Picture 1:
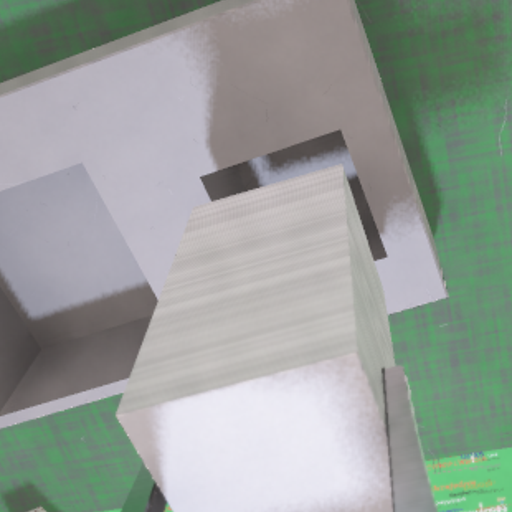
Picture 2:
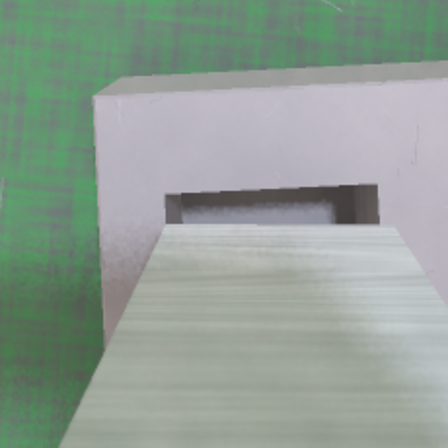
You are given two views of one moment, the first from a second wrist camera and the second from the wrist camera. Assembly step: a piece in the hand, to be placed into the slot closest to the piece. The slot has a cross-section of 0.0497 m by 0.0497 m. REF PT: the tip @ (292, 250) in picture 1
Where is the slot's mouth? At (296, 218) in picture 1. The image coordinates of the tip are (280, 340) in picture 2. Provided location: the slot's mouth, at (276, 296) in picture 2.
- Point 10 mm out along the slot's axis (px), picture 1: (294, 231)
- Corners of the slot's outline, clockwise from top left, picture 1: (199, 176), (340, 129), (387, 257), (256, 297)
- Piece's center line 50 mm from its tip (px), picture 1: (285, 351)
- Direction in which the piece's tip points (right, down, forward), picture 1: [-0.04, -0.45, 0.89]
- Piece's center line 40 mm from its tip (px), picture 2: (285, 443)
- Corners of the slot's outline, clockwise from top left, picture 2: (164, 194), (377, 183), (389, 399), (175, 409)
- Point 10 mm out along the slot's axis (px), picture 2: (278, 313)
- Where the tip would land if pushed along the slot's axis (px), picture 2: (275, 296)
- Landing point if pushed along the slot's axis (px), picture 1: (296, 217)

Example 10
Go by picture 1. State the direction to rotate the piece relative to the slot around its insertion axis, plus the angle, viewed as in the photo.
counterclockwise, 3°

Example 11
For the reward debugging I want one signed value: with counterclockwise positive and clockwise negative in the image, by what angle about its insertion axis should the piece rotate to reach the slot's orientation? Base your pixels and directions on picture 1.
3°

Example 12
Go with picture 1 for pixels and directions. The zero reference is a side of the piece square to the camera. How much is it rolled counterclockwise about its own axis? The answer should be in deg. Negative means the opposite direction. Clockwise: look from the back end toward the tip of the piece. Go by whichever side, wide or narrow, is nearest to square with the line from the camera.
22

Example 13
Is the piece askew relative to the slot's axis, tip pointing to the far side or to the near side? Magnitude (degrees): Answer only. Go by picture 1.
Near side, 1°

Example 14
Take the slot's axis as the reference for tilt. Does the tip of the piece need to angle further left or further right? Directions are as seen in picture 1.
Further right

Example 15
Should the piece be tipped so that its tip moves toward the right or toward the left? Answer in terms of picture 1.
Its tip should move toward the right.
